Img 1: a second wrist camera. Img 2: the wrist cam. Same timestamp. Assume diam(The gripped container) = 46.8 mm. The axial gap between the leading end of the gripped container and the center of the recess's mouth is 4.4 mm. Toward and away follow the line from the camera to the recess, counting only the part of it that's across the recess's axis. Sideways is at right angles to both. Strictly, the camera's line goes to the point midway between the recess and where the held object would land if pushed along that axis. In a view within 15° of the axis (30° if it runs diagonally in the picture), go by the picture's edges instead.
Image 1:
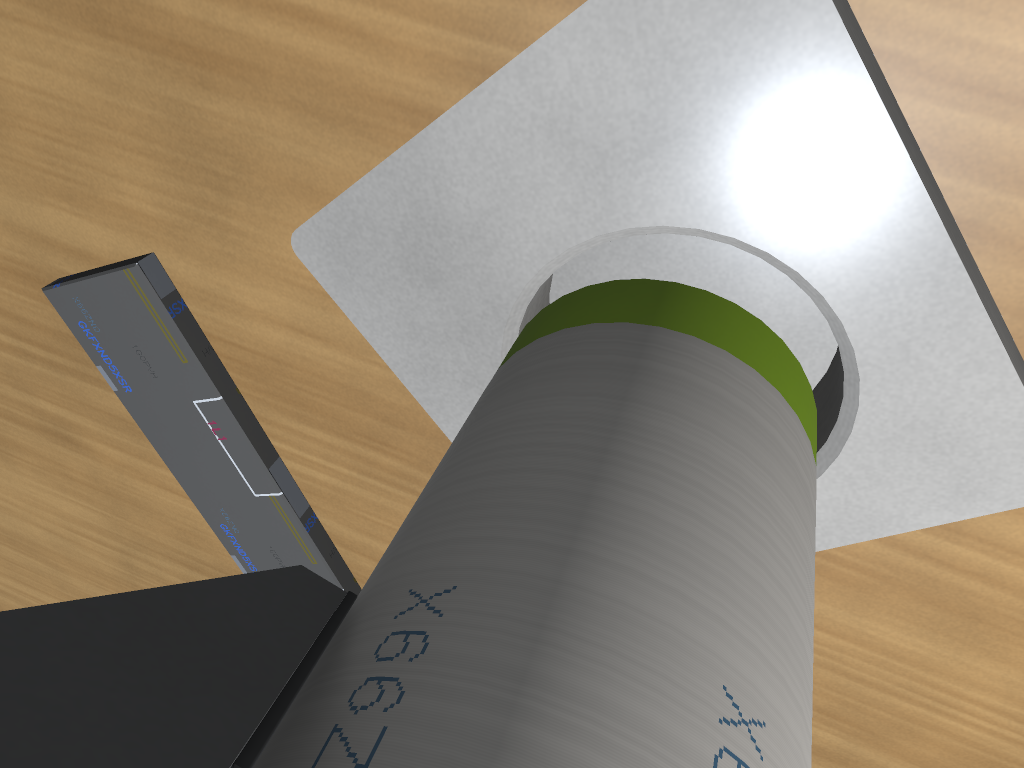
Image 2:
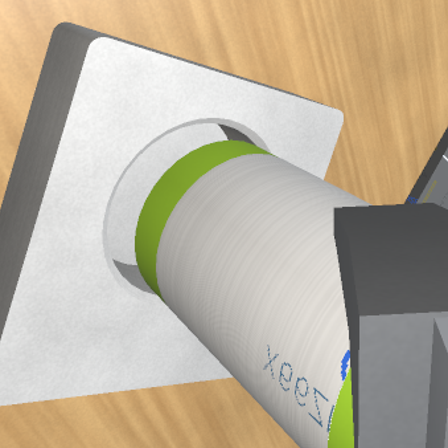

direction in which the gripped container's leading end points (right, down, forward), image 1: [0.33, -0.56, 0.76]
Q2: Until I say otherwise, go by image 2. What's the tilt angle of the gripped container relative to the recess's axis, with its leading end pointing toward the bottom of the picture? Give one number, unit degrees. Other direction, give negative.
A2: 0
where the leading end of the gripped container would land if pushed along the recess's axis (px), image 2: [204, 214]
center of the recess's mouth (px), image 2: [199, 214]
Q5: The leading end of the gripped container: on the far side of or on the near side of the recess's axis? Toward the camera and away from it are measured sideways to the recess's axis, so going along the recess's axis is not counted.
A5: far side
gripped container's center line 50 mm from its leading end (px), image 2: [337, 313]
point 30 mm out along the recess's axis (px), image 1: [626, 527]
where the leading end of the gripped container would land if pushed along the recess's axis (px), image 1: [657, 393]
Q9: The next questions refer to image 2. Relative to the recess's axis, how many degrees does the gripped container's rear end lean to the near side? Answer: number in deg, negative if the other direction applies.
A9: 0
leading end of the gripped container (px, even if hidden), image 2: [212, 220]
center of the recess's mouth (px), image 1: [666, 390]
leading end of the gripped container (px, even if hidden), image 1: [652, 410]
